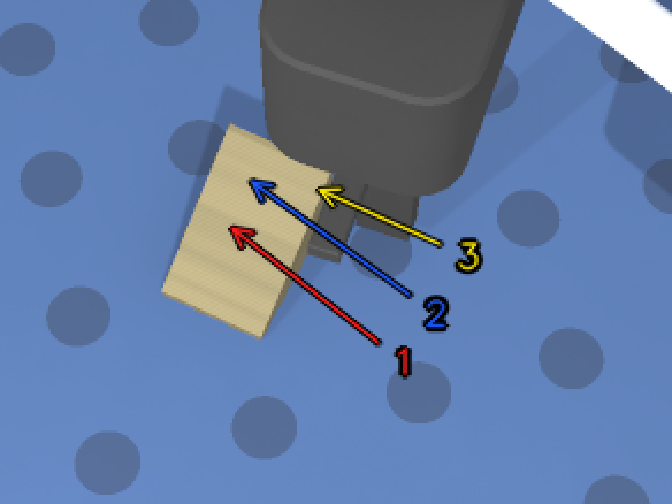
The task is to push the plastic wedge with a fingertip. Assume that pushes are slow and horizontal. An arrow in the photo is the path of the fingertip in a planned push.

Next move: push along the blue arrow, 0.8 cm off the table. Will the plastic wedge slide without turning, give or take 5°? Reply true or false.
false
